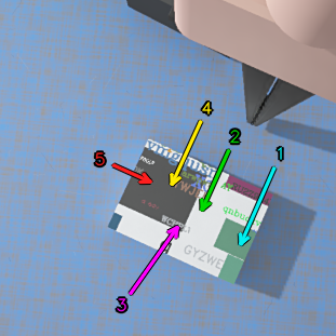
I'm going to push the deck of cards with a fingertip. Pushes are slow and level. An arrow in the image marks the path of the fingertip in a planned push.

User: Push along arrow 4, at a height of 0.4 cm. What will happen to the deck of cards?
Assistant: It slides, and turns counterclockwise by about 15° (seen from above).
